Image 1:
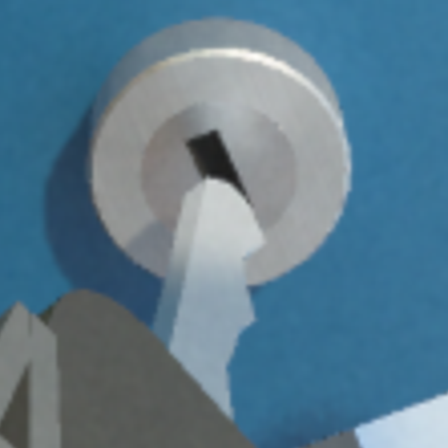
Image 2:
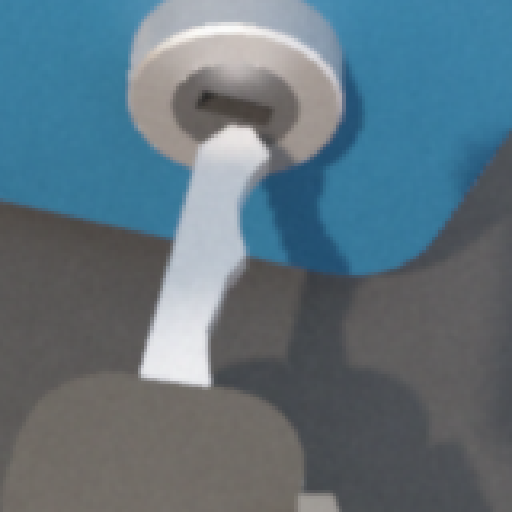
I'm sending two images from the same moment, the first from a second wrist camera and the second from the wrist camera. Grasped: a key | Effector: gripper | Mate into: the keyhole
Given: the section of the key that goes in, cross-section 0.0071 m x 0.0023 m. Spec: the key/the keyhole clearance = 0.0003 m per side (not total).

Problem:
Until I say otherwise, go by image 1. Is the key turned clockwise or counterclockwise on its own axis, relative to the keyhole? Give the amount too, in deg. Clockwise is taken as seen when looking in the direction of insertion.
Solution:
counterclockwise, 19°

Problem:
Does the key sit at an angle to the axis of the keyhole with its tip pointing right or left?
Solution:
right

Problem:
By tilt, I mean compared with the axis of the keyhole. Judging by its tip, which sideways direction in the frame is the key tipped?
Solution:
Right

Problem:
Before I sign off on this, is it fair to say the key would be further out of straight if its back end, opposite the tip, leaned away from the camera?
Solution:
No

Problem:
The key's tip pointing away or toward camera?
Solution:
away
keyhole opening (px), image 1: (218, 174)
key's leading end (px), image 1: (229, 203)
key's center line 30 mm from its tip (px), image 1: (191, 409)
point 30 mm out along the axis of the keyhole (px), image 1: (236, 406)
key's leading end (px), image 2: (241, 135)
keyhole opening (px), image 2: (235, 108)
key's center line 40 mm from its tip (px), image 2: (156, 484)
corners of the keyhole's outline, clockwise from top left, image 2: (203, 89), (275, 108), (266, 126), (194, 108)
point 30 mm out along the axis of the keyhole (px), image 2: (223, 351)
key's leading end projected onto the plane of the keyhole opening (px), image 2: (242, 106)
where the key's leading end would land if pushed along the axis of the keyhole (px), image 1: (227, 178)

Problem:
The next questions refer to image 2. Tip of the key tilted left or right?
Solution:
Right
